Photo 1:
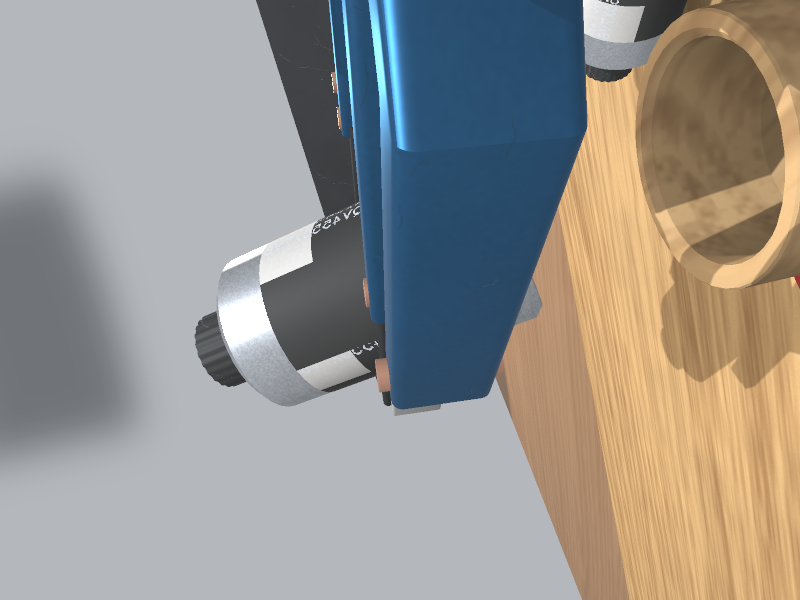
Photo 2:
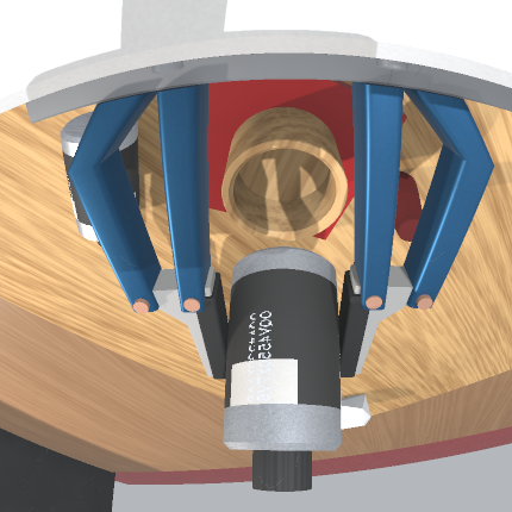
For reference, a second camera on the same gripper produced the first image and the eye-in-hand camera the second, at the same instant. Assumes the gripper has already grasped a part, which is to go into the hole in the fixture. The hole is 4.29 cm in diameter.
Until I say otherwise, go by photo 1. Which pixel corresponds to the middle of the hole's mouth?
(698, 158)

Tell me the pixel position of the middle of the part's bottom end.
(513, 230)

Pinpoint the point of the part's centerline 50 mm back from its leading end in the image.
(307, 315)

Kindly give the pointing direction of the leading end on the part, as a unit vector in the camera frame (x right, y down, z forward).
[0.90, -0.36, -0.25]

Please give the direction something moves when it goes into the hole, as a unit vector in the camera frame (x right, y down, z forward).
[0.97, -0.23, -0.03]

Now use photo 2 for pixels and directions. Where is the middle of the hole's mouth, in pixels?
(285, 195)

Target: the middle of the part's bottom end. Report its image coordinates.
(284, 271)

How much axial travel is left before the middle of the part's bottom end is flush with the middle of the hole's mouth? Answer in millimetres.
36.1 mm

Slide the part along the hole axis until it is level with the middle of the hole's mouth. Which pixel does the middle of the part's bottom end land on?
(282, 211)

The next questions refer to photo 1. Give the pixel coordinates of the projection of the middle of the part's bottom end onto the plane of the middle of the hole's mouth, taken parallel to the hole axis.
(685, 188)

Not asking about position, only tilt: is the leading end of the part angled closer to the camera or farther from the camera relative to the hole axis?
closer

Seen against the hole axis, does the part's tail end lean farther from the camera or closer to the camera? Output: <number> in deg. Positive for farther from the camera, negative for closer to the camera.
12

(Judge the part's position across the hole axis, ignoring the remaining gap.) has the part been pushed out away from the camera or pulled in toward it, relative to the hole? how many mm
pushed out away from the camera, 6.6 mm

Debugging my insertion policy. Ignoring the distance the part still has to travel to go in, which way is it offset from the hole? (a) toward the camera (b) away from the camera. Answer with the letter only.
b

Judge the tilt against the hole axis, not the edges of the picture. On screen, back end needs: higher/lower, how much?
Higher, 9°
